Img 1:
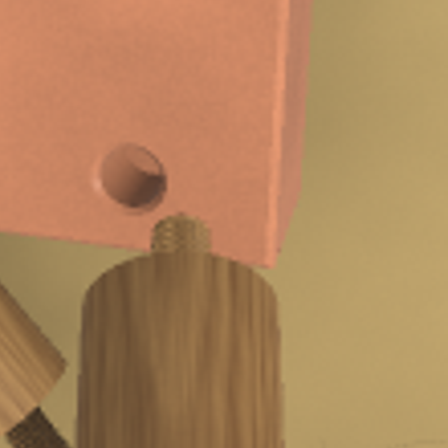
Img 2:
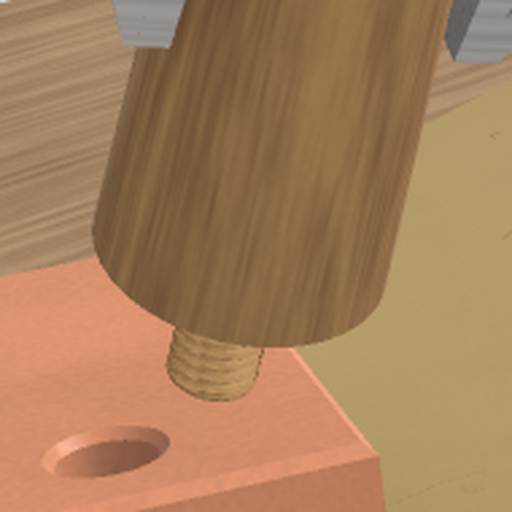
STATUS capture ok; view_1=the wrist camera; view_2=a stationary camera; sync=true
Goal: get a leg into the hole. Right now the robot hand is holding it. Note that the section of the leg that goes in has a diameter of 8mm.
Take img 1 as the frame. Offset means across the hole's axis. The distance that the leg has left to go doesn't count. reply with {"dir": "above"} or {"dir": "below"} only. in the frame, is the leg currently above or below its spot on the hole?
{"dir": "below"}
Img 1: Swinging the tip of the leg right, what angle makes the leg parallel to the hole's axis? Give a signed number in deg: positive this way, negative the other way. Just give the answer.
+12
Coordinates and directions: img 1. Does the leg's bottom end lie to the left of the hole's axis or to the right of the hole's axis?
Right
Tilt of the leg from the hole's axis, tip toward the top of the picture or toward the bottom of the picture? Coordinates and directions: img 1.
Up
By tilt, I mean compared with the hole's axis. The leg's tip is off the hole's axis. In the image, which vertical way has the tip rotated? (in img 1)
Up
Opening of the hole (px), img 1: [128, 179]
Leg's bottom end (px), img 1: [181, 232]
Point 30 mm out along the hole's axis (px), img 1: [52, 281]
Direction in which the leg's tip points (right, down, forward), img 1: [-0.01, -0.66, 0.75]
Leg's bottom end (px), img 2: [210, 372]
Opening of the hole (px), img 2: [106, 451]
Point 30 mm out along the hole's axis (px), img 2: [54, 113]
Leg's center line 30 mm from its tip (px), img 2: [281, 81]
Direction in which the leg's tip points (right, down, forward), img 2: [-0.21, 0.84, 0.50]
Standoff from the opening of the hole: 6.4 mm
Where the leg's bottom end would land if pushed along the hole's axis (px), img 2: [220, 443]
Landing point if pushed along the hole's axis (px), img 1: [192, 213]
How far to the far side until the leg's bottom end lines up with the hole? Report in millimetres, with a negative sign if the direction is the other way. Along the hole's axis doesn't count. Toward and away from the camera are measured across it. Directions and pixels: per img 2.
+2.5
